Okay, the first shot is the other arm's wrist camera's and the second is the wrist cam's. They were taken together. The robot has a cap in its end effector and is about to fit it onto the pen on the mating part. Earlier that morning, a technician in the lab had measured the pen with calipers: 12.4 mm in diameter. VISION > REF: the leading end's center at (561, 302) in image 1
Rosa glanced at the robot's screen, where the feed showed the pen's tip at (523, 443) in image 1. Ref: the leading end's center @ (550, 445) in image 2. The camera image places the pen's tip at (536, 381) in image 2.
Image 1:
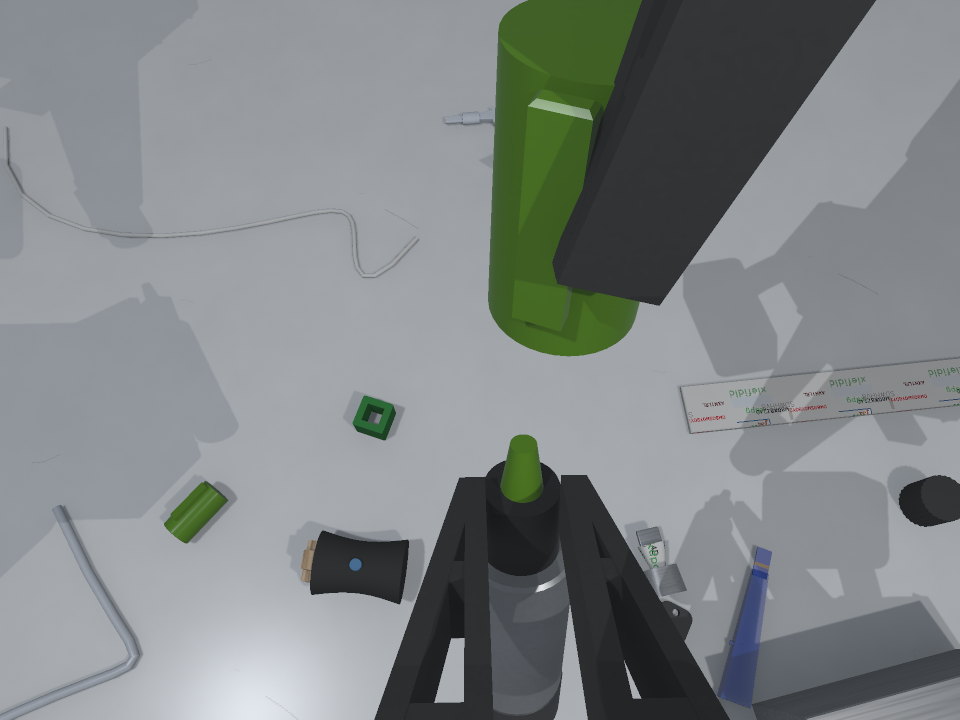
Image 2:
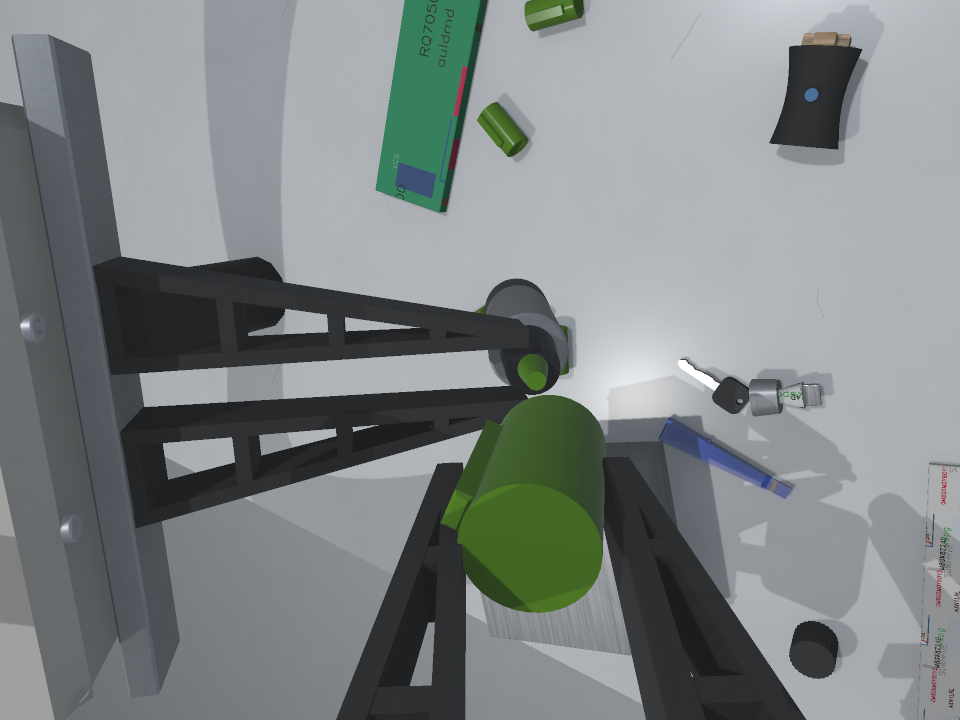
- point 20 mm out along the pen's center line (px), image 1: (528, 324)
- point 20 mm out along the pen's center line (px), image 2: (546, 416)
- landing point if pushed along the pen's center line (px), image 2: (538, 400)
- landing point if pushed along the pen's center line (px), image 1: (551, 440)

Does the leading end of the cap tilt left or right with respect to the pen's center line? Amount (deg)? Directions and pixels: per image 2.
right, 11°

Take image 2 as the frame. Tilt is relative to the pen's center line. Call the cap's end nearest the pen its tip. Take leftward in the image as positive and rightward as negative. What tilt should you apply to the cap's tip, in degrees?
11°

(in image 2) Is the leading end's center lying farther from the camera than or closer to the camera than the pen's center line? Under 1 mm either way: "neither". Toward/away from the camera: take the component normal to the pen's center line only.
farther

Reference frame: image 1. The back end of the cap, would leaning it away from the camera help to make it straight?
Yes

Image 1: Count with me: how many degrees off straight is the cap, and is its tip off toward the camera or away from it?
10 degrees, away from the camera.
